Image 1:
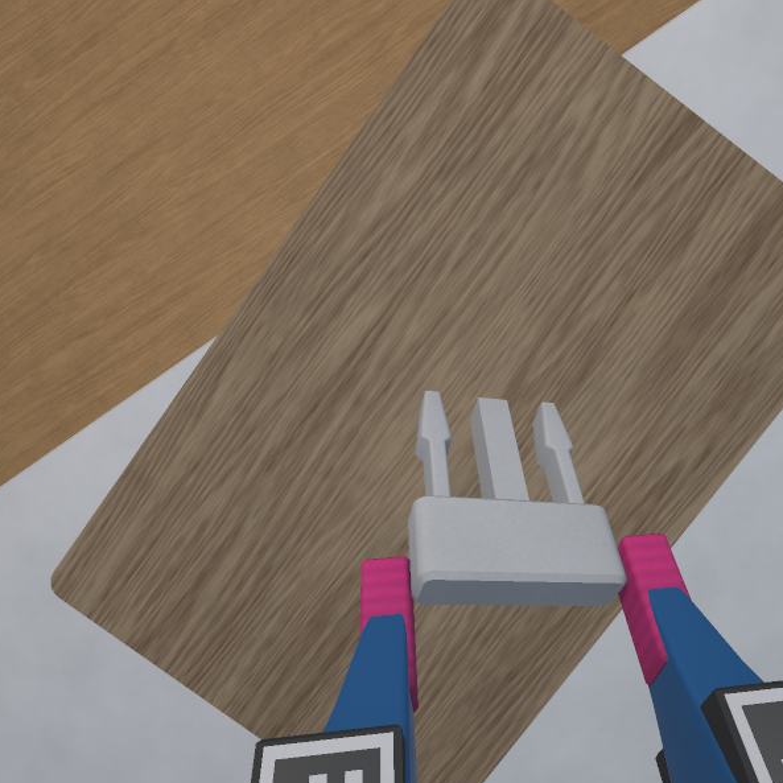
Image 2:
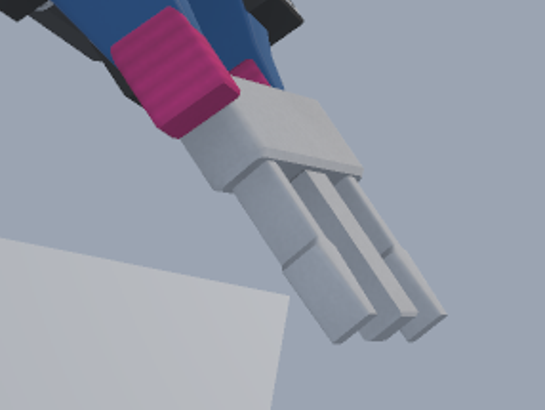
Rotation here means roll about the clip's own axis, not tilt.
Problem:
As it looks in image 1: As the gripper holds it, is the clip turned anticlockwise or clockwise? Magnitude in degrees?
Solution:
clockwise, 13°
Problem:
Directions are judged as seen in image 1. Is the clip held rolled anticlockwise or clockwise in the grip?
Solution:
clockwise
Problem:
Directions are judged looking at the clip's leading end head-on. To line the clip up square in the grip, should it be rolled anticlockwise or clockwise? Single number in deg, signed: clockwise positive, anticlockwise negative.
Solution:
13
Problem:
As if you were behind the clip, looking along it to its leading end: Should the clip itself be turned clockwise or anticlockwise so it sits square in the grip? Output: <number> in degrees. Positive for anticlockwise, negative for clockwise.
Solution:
13
